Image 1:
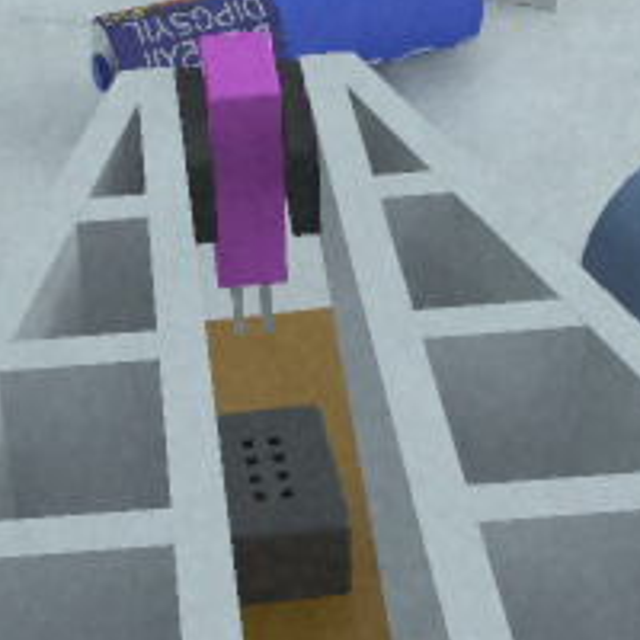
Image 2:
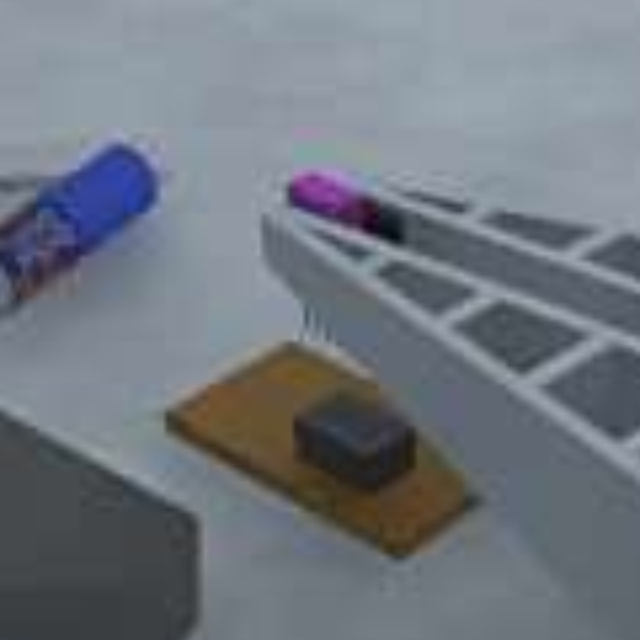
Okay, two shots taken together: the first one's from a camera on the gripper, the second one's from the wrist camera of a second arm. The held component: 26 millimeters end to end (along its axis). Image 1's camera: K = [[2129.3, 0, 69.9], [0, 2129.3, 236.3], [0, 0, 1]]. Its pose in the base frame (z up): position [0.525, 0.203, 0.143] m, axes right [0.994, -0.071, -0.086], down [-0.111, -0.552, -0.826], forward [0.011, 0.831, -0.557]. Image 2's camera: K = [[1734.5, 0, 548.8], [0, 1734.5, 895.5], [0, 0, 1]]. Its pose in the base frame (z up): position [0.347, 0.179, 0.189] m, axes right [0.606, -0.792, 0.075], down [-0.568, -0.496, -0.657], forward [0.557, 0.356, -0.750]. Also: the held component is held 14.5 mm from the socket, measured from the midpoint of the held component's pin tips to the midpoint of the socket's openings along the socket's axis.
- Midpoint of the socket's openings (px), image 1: (266, 467)
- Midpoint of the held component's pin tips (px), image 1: (250, 307)
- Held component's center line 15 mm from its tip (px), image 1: (243, 168)
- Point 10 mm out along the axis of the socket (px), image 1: (262, 383)
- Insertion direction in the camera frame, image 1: [0.09, 0.83, 0.56]
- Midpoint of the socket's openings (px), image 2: (354, 420)
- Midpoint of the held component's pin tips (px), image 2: (328, 334)
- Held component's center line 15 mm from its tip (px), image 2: (326, 251)
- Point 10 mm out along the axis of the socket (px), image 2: (354, 370)
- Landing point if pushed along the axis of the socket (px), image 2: (330, 408)
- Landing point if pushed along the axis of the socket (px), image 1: (256, 430)
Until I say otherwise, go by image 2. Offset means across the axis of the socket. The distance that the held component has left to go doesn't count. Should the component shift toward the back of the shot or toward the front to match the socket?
Toward the front
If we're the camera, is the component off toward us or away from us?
away from us
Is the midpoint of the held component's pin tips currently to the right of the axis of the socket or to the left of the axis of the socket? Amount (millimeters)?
4.2 mm left
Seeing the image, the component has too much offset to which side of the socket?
The left
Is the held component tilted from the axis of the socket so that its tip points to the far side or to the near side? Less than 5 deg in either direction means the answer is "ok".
ok
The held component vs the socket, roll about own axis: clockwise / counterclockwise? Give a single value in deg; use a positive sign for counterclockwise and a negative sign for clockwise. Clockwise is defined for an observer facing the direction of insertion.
-3.3
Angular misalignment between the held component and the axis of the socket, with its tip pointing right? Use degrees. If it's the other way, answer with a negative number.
0.4
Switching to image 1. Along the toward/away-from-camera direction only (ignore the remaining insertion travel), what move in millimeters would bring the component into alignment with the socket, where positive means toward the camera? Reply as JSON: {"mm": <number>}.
{"mm": 5.5}
